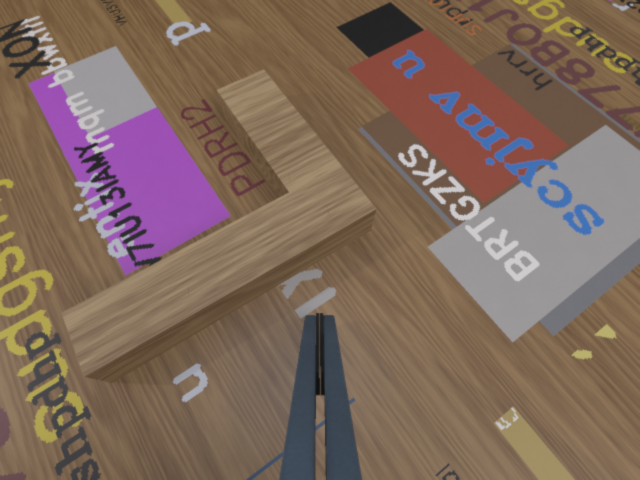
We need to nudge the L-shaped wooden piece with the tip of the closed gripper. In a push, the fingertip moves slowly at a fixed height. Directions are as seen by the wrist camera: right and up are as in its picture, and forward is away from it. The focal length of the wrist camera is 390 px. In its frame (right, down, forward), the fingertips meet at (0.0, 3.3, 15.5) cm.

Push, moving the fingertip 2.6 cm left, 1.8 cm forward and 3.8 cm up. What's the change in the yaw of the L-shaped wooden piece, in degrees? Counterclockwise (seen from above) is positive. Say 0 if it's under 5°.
0

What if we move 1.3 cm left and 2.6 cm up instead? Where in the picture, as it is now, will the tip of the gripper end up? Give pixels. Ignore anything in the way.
(286, 258)

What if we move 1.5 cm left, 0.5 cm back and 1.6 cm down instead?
(281, 368)
